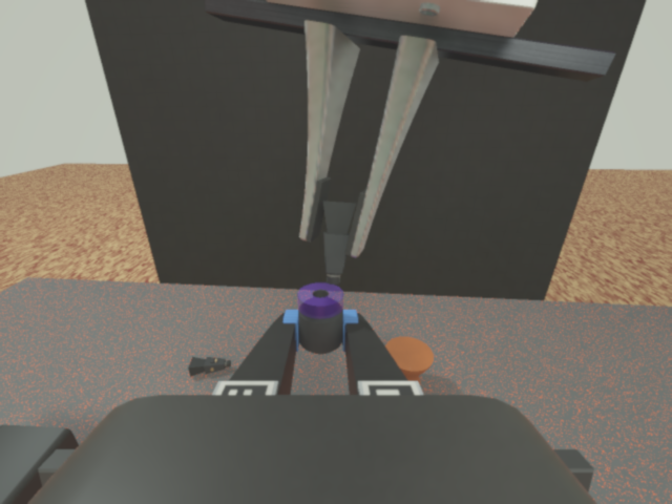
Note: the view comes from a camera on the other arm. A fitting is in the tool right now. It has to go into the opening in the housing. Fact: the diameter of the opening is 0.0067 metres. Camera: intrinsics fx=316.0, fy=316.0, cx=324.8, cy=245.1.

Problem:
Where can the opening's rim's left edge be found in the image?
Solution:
(312, 293)
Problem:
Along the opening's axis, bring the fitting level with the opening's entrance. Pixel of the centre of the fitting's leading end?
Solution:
(333, 290)
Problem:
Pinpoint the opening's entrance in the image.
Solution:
(320, 293)
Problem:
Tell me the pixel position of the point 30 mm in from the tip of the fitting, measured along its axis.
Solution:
(338, 214)
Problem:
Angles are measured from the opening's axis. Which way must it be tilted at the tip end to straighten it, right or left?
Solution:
right
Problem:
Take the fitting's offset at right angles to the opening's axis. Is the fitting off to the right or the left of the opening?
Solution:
It's off to the right.
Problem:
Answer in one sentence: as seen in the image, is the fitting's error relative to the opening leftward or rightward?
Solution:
Its error is rightward.
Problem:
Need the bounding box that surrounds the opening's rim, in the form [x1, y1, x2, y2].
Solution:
[312, 289, 328, 297]
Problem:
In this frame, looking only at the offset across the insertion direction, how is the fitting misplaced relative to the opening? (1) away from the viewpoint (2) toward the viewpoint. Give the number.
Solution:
1
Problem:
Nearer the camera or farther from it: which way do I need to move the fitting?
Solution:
Nearer the camera.
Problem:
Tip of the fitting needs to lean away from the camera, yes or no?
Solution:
Yes
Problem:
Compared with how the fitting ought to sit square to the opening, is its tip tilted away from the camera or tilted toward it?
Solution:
Toward it
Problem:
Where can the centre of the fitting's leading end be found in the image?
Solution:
(333, 283)
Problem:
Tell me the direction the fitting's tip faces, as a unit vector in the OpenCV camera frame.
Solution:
[-0.07, 0.99, 0.10]
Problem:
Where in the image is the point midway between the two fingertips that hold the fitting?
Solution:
(331, 244)
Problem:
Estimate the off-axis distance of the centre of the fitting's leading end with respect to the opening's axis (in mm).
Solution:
6.0 mm
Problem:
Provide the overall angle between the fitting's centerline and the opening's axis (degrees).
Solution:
16 degrees
